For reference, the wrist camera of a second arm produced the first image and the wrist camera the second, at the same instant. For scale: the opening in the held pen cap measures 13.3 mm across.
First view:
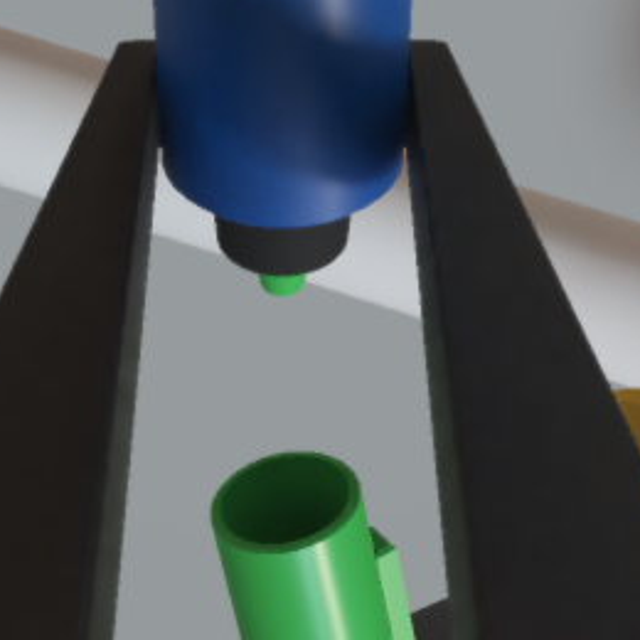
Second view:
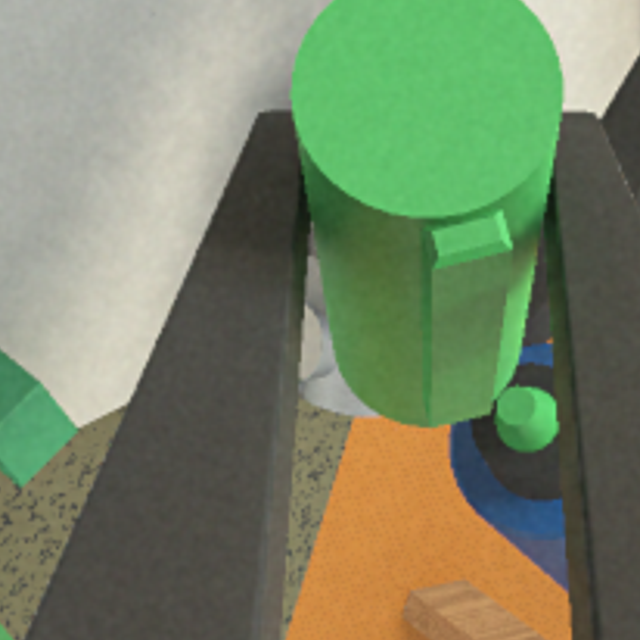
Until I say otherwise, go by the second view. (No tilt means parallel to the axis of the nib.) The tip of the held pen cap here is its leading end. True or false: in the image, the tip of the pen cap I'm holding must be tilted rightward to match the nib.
True

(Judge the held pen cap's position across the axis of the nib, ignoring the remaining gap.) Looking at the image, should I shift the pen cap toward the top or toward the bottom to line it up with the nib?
Shift it toward the top of the image.

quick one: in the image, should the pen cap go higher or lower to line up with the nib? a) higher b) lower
a

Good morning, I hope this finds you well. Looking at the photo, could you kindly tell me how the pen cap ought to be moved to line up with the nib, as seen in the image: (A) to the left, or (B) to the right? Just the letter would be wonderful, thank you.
B

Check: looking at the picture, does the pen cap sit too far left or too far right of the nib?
Too far left
